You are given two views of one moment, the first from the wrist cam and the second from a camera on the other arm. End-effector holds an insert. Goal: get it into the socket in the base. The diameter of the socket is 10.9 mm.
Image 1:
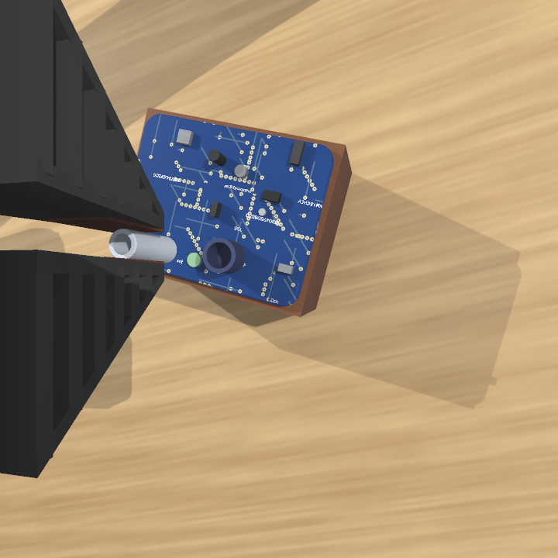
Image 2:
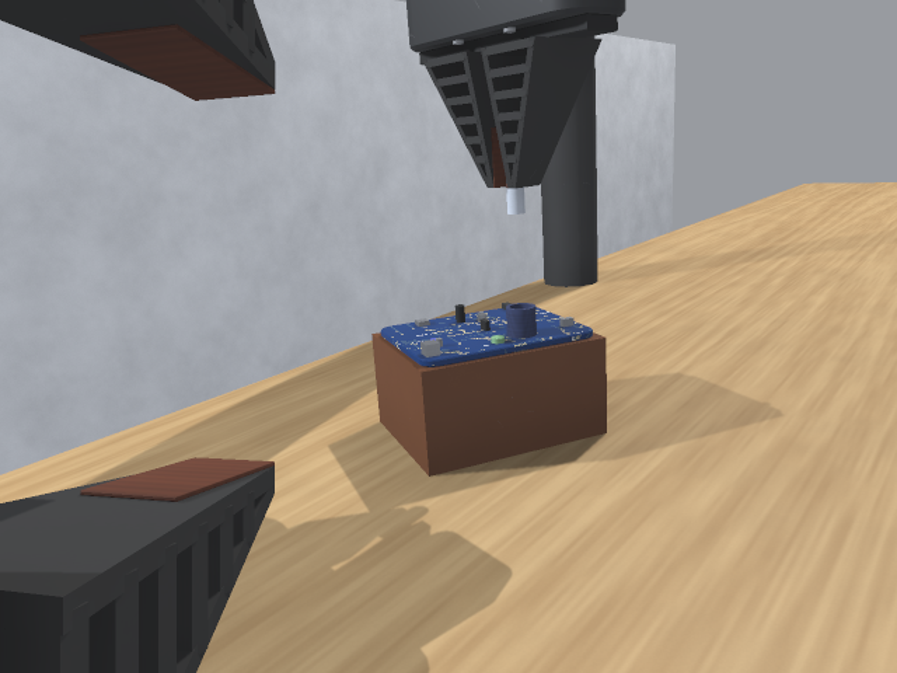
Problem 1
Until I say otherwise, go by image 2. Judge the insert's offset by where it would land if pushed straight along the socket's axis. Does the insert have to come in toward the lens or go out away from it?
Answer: out
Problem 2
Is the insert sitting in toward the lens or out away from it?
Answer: in
